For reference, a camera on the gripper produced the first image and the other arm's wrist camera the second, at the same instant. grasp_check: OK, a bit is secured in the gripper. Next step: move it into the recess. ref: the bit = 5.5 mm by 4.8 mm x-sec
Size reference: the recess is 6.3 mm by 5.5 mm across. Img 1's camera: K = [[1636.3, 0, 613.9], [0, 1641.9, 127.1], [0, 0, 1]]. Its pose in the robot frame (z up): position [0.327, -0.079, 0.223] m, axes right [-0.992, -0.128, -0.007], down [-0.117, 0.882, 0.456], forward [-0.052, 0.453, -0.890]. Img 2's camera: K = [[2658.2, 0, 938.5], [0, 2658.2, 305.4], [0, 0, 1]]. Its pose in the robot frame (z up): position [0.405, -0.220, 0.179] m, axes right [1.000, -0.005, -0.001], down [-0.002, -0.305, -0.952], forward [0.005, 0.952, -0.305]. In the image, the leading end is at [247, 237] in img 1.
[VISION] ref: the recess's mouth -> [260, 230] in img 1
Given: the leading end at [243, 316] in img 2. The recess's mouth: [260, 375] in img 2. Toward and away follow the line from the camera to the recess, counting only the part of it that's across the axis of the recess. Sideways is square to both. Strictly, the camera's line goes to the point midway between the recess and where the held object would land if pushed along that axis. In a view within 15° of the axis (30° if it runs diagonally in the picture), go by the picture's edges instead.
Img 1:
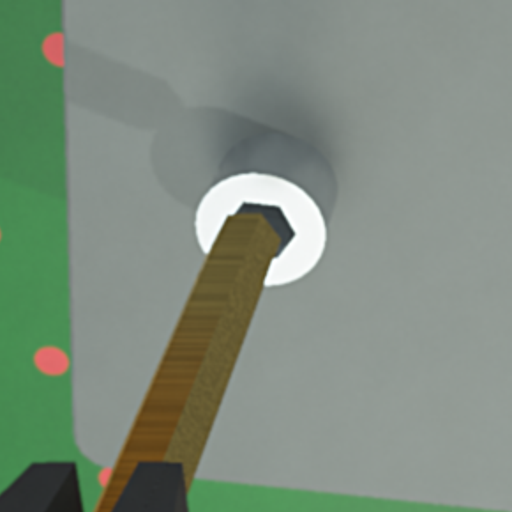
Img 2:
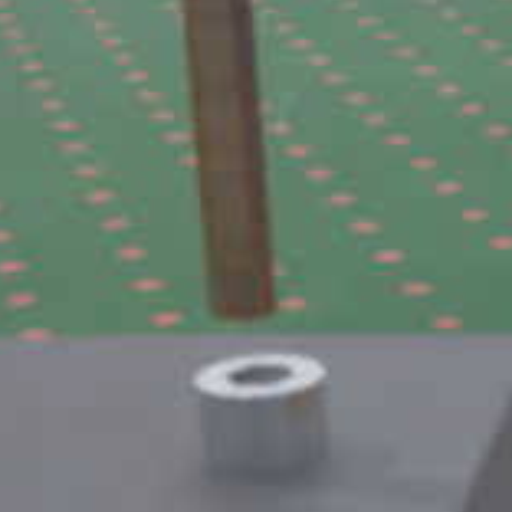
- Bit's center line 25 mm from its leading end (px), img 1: [170, 428]
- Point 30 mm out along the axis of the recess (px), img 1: [173, 454]
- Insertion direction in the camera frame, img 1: [0.01, -0.46, 0.89]
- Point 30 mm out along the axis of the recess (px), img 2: [231, 31]
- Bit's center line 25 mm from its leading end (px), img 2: [218, 23]
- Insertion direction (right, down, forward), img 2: [0.00, 0.95, 0.30]
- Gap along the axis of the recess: 6.4 mm
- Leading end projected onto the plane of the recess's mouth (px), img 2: [249, 387]
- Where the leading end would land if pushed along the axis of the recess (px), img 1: [263, 198]
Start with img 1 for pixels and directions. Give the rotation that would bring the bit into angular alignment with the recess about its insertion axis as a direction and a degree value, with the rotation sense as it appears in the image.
clockwise 7 deg
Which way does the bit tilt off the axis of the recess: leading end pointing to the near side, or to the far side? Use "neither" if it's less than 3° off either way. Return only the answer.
neither
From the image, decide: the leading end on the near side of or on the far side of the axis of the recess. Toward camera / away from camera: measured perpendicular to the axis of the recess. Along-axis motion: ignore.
Near side
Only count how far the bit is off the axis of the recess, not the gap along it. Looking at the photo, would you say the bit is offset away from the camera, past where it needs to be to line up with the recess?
No
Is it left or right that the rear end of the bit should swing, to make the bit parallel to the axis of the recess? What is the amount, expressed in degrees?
0°
